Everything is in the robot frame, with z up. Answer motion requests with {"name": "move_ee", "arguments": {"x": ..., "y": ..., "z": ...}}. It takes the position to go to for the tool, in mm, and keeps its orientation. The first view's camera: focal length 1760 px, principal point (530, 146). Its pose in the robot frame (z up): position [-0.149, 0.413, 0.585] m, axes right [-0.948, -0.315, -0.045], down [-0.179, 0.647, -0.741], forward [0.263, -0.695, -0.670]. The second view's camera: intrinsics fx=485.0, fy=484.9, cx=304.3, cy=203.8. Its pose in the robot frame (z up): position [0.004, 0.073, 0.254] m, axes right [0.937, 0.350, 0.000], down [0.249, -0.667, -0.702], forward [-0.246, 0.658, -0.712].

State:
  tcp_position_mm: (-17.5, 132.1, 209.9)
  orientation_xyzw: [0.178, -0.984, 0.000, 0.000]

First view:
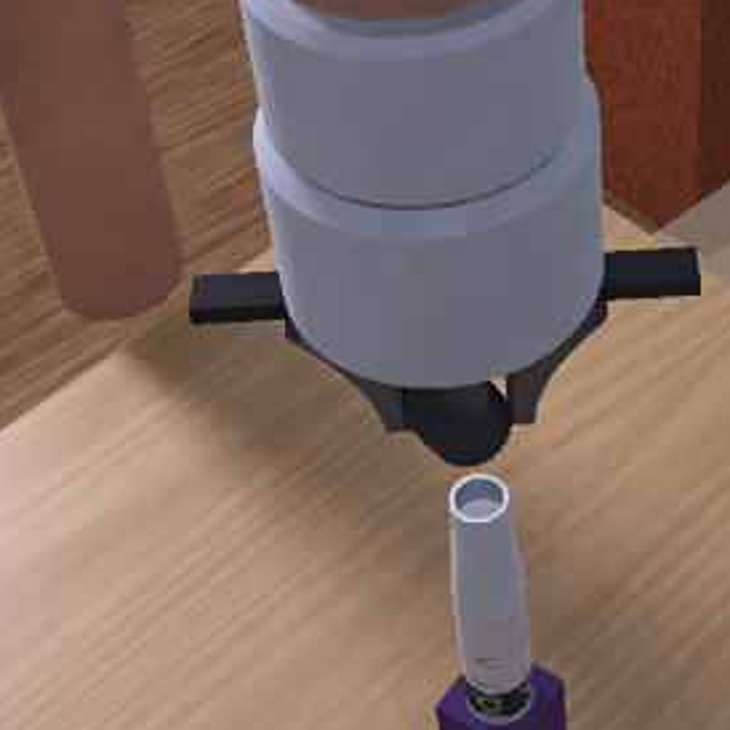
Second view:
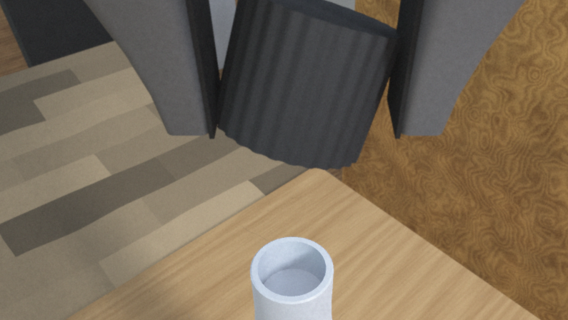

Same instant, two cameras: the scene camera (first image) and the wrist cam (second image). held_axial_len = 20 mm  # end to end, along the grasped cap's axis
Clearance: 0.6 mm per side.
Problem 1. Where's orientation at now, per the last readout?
[0.178, -0.984, 0.000, 0.000]

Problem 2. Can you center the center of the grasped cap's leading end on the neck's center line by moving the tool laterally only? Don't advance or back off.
{"name": "move_ee", "arguments": {"x": -17.1, "y": 131.0, "z": 209.9}}
